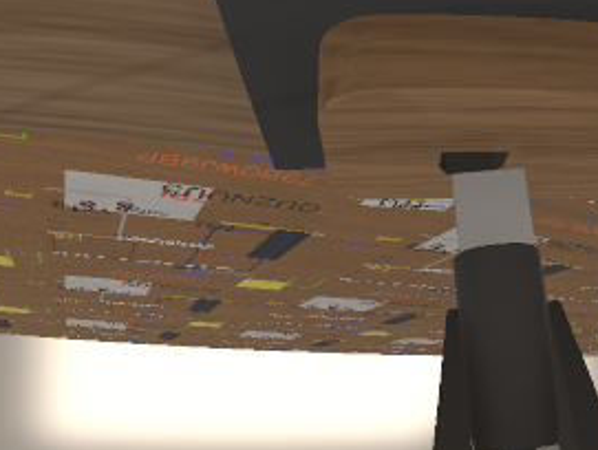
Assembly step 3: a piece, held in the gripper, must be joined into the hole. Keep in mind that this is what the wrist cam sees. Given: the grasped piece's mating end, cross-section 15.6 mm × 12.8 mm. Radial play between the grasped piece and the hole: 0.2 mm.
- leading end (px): (486, 181)
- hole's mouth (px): (471, 163)
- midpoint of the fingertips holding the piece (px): (503, 308)
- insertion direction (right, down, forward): [-0.04, -0.97, 0.24]
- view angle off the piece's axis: 68°
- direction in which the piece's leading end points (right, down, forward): [-0.08, -0.96, 0.25]
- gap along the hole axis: 8.0 mm
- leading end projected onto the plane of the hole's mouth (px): (483, 149)
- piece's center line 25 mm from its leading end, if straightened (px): (495, 289)

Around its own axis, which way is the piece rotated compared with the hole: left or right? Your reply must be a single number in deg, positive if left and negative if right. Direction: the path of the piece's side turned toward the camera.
+7

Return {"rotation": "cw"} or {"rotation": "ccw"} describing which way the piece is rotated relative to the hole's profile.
{"rotation": "ccw"}

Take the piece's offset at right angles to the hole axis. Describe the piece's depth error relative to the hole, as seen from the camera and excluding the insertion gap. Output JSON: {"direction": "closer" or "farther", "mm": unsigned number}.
{"direction": "closer", "mm": 7.9}

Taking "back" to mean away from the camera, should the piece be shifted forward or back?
back

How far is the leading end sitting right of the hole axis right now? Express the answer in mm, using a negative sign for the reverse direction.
+3.0

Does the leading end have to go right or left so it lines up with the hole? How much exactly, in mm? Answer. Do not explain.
3.0 mm left

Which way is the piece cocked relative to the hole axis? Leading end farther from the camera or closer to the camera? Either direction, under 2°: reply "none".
none

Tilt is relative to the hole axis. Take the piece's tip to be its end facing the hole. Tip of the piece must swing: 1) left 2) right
2

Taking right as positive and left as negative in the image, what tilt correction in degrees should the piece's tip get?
2°
